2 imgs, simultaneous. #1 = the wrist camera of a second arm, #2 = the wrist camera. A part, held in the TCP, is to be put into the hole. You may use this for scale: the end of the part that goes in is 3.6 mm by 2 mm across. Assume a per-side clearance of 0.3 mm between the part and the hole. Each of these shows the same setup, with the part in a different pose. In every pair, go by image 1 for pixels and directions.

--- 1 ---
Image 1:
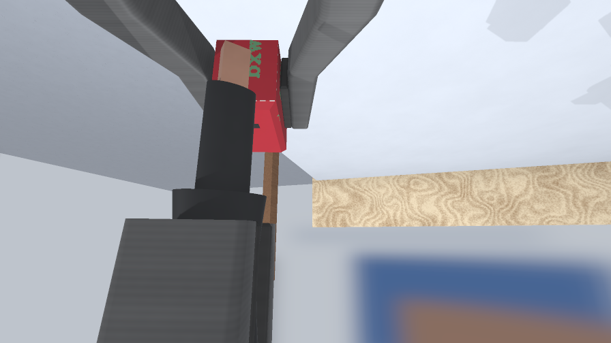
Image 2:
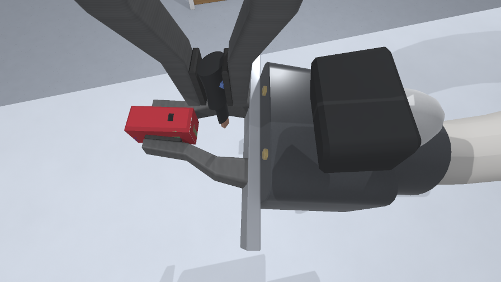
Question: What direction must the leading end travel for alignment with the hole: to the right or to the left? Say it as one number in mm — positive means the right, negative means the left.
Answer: 3.4

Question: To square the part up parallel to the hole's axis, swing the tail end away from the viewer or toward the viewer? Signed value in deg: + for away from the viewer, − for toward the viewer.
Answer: -2

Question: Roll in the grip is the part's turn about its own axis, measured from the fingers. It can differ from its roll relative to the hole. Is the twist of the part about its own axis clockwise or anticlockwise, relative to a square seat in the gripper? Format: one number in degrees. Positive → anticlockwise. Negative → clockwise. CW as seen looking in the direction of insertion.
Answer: -32

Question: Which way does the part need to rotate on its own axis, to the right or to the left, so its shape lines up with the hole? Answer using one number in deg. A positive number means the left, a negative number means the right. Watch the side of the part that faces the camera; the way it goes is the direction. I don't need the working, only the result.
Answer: 32

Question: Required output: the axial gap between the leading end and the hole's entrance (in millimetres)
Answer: 0.2 mm

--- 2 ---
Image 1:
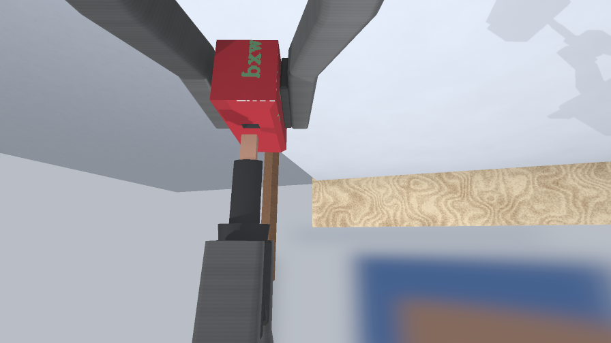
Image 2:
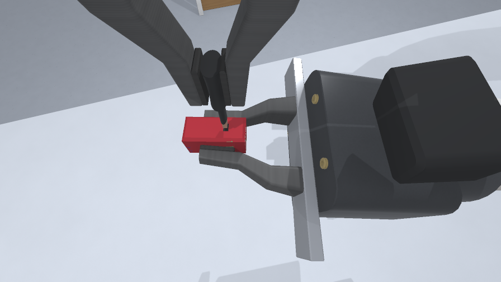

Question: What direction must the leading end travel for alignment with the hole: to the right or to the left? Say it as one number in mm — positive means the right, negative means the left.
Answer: 0.0

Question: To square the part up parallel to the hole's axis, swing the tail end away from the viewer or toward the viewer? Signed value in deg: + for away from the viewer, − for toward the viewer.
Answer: 0

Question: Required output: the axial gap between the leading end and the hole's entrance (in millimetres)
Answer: 2.5 mm

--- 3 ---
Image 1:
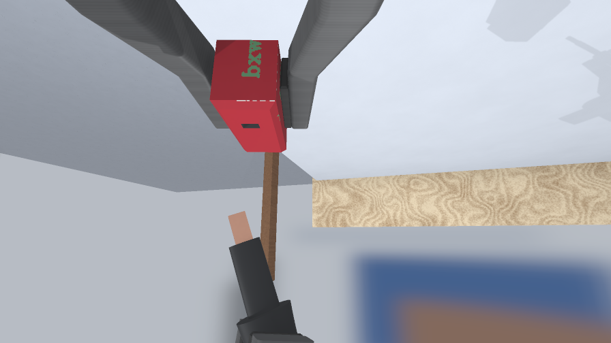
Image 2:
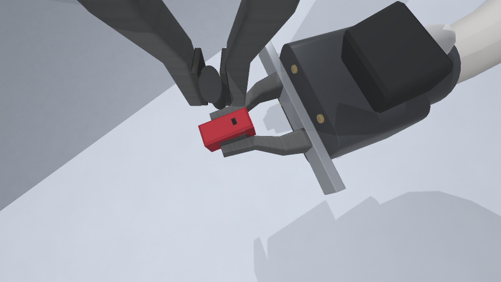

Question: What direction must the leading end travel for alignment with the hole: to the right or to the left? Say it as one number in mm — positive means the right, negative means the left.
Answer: 1.8

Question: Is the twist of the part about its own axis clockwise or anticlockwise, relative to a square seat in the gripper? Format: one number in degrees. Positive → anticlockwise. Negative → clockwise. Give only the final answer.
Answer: 7

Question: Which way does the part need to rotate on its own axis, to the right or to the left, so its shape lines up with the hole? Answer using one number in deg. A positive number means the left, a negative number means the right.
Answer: 15

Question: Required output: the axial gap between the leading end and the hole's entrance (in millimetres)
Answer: 20.5 mm

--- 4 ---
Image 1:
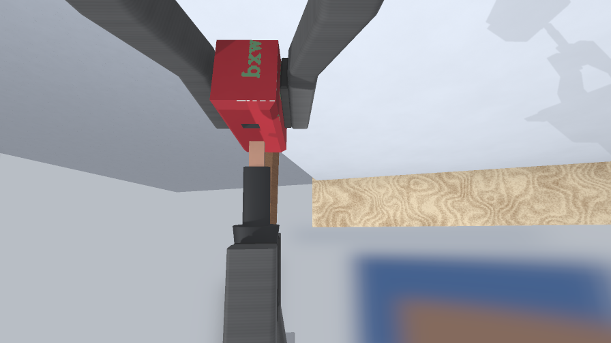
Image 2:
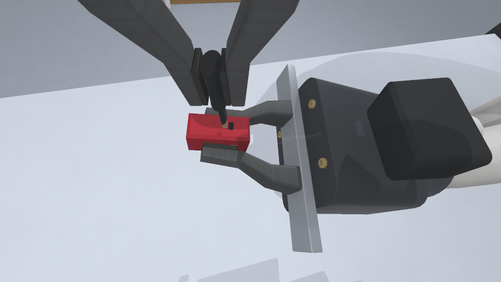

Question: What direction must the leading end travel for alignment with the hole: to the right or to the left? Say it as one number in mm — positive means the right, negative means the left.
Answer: -1.8

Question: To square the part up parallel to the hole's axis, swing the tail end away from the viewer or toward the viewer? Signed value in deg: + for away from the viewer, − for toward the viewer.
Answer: -10

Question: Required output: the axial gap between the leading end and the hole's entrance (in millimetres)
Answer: 2.8 mm
